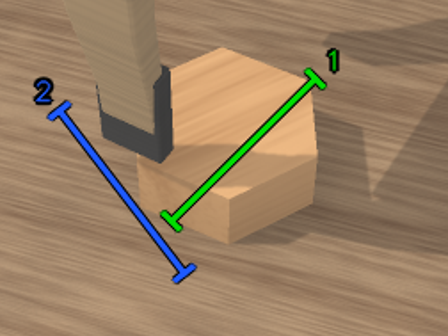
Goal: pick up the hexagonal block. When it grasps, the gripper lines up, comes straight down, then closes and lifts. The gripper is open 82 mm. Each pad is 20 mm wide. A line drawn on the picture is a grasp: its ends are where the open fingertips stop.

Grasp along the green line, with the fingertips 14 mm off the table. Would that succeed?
Yes
